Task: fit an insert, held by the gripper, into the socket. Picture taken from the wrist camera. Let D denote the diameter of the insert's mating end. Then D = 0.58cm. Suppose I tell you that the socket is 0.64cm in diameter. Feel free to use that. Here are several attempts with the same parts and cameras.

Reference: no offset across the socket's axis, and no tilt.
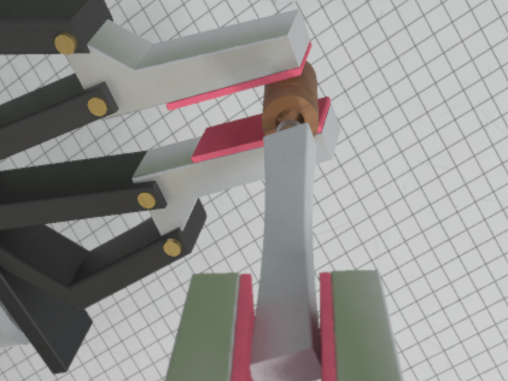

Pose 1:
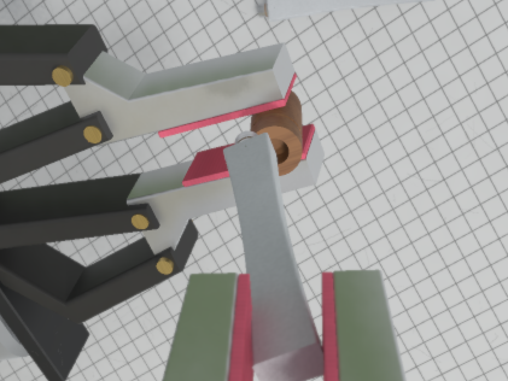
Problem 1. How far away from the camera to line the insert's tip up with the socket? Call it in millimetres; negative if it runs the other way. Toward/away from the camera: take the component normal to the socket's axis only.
6.6

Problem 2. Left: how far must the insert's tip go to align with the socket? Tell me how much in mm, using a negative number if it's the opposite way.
-6.2
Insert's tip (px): (247, 143)
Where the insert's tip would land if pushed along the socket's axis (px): (250, 122)
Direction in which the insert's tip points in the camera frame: [-0.13, -0.62, 0.77]

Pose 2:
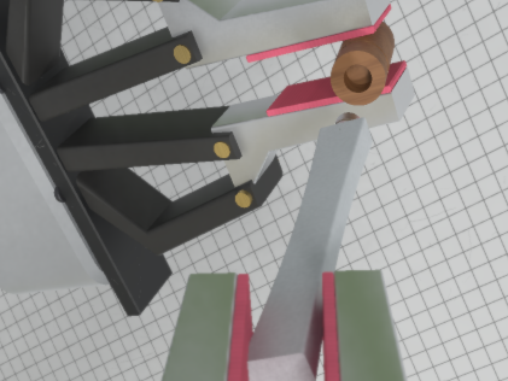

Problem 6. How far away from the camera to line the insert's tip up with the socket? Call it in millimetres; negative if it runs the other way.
-3.2

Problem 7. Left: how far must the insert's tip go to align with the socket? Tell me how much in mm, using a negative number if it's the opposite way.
1.2
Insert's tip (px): (349, 124)
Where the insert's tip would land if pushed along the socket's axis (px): (358, 93)
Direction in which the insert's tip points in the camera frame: [0.17, -0.67, 0.73]

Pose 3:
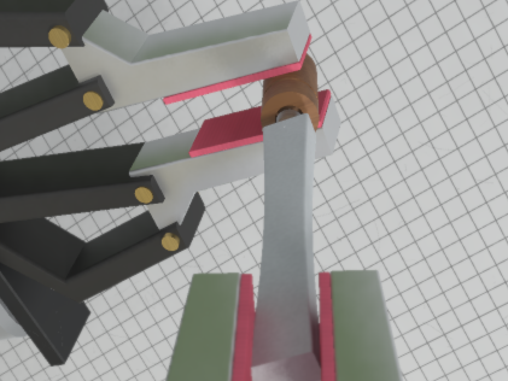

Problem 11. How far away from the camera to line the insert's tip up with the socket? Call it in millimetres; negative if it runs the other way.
0.2

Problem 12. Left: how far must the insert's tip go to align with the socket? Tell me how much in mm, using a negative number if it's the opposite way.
0.0
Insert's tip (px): (289, 121)
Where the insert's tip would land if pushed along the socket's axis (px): (289, 118)
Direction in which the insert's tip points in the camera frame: [-0.01, -0.68, 0.73]

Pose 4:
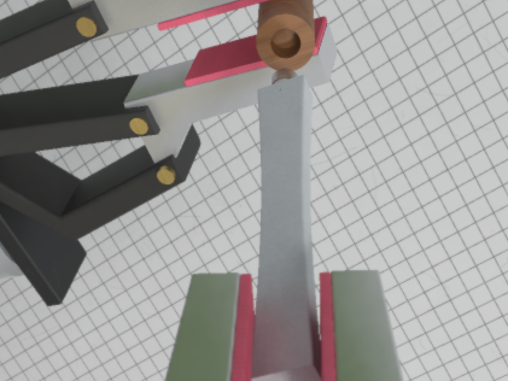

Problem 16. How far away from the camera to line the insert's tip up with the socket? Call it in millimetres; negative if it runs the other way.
-2.7
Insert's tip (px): (285, 80)
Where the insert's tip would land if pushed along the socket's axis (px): (285, 55)
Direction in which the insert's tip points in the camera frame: [-0.02, -0.78, 0.63]

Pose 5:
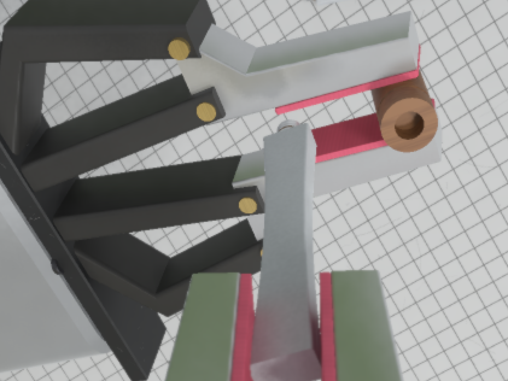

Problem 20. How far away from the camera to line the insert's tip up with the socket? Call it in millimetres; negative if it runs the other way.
5.5

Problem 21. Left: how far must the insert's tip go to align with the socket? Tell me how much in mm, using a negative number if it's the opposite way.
-25.4
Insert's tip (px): (290, 131)
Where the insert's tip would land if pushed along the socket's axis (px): (289, 127)
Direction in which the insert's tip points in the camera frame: [-0.01, -0.65, 0.76]

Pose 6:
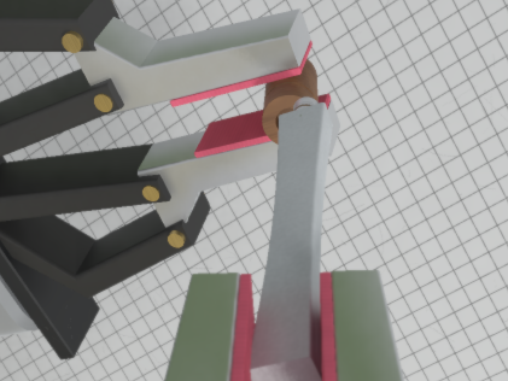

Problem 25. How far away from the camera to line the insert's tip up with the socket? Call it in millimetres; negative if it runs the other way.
7.6

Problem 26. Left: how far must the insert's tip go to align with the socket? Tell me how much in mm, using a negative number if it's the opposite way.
3.6
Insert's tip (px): (306, 109)
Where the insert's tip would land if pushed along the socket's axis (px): (307, 89)
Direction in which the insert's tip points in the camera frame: [0.04, -0.71, 0.70]

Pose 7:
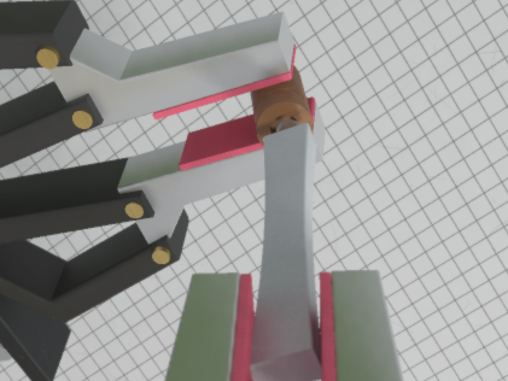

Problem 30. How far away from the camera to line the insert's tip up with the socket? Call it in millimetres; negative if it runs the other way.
0.7

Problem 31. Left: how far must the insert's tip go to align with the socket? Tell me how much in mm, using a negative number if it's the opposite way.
0.9
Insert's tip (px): (290, 131)
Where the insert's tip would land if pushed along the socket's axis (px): (288, 125)
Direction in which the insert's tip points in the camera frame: [-0.01, -0.65, 0.76]
